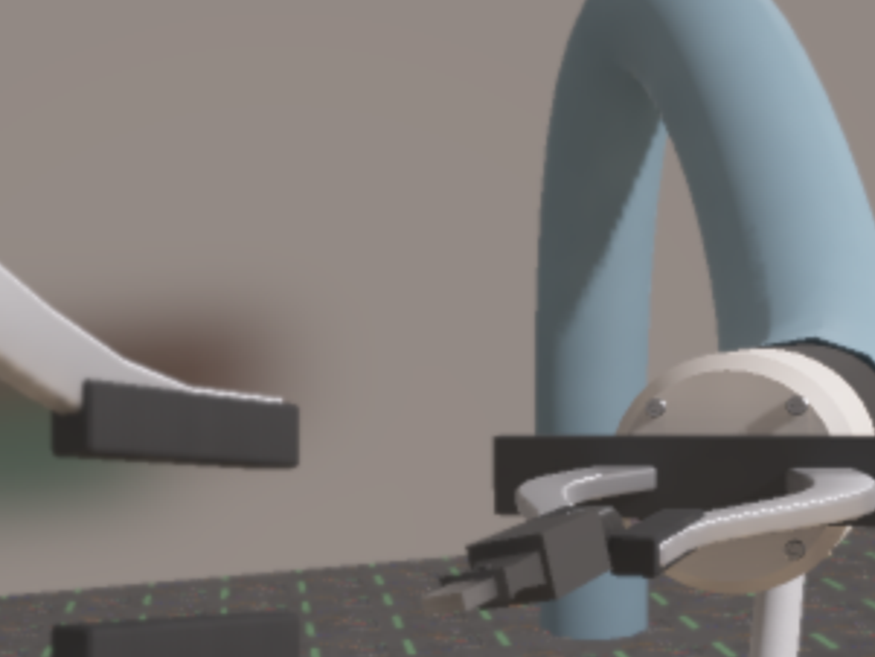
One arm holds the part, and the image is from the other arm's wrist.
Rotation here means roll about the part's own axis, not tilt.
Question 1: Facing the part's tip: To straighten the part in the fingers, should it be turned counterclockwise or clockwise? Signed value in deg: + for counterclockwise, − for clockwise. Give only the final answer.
-12
